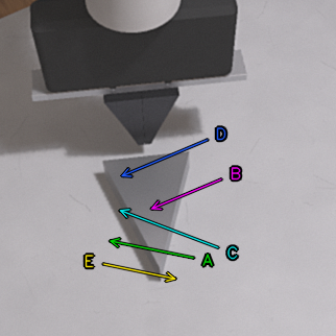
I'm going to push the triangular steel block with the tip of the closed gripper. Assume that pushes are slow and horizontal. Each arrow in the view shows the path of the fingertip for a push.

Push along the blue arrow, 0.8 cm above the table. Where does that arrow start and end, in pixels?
From (207, 139) to (122, 175)

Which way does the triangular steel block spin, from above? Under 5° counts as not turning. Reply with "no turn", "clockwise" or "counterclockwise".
counterclockwise
